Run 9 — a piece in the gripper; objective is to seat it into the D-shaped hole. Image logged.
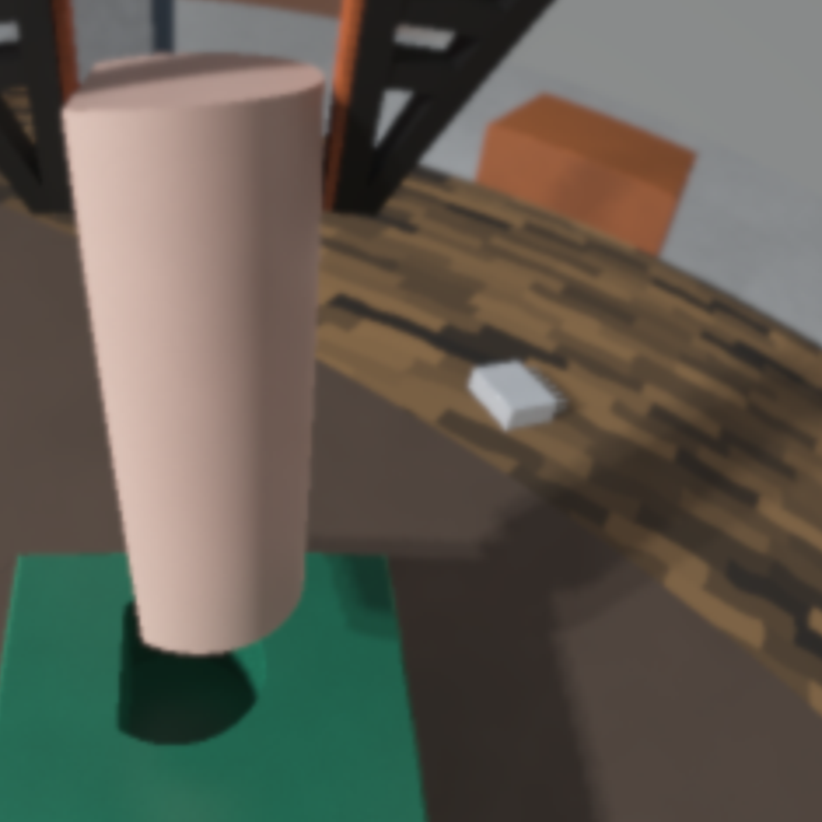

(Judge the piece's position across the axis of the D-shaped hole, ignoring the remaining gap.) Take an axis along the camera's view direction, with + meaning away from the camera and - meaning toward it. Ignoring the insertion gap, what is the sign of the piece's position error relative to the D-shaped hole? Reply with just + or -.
+
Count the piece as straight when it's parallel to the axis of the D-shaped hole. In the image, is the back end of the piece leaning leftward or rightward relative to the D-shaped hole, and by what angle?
Leftward, 3°
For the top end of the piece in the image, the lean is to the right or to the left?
left
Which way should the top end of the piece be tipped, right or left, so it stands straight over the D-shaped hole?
It should be tipped right.
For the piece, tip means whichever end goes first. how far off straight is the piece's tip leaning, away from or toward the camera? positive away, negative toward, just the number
-5°
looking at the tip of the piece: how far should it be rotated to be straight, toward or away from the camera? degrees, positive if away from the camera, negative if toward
+5°
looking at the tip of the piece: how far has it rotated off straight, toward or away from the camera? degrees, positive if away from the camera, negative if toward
-5°
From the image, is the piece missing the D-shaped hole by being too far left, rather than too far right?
No
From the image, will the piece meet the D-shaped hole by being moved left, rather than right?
Yes
